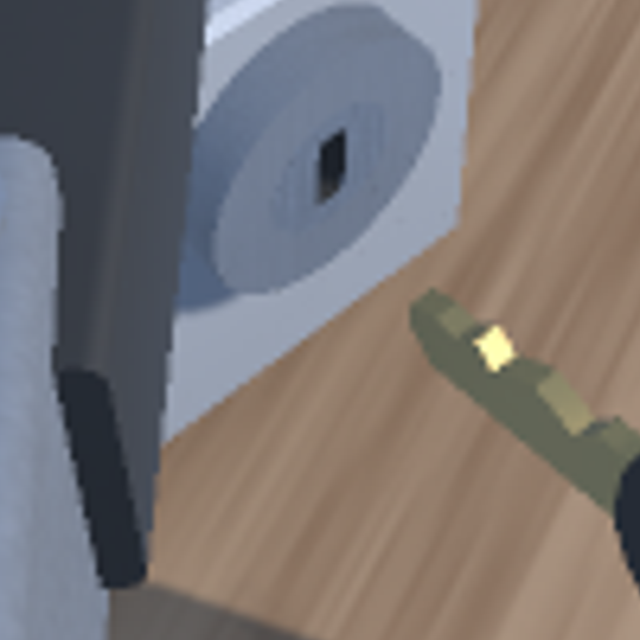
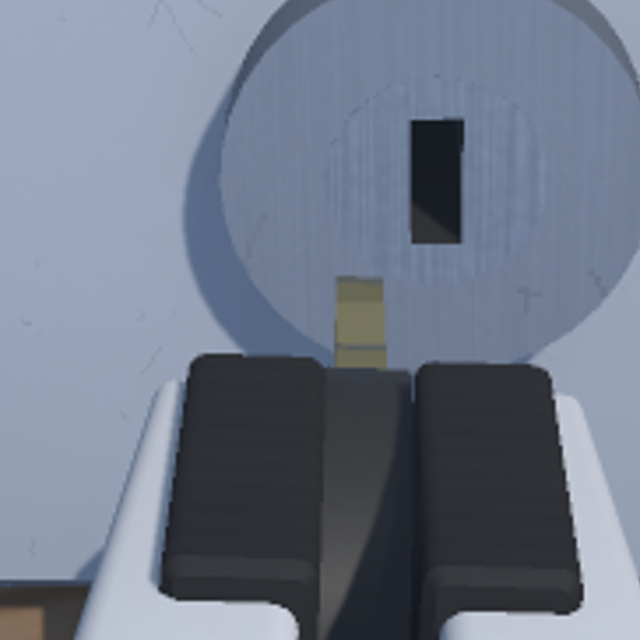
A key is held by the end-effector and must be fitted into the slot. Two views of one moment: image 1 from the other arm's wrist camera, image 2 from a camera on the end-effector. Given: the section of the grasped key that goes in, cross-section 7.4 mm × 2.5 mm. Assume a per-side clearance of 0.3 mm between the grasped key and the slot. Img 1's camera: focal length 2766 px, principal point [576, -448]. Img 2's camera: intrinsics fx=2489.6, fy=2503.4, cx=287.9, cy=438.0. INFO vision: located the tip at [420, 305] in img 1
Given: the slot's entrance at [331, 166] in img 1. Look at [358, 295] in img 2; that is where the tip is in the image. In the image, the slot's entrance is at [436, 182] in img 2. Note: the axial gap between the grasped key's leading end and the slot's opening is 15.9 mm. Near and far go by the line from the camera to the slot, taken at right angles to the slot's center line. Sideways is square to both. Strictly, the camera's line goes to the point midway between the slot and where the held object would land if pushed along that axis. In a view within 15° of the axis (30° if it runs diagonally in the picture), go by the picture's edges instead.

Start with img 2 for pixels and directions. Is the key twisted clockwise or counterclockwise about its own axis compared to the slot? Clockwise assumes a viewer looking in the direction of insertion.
Clockwise
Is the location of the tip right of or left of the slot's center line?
Left
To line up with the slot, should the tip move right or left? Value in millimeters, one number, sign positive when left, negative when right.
-4
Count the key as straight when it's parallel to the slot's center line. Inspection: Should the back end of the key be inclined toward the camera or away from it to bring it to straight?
The back end should be inclined 2° away from the camera.
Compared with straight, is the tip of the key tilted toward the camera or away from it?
The tip is tilted 2° away from the camera.
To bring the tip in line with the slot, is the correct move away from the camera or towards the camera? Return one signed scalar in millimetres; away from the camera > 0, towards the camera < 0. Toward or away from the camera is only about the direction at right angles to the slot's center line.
0
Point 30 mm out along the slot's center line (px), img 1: [580, 382]
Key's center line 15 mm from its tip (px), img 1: [551, 414]
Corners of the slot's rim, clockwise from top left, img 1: [318, 145], [346, 125], [343, 188], [316, 207]
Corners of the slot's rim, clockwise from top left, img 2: [409, 119], [463, 118], [462, 243], [410, 244]
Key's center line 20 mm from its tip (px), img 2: [358, 467]
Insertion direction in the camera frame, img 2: [0.04, -0.49, 0.87]
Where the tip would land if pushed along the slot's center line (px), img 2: [362, 179]
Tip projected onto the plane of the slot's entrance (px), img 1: [291, 192]
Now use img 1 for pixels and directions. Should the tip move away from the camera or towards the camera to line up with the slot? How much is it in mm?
Away, 2 mm
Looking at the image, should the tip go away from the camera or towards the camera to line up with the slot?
Away
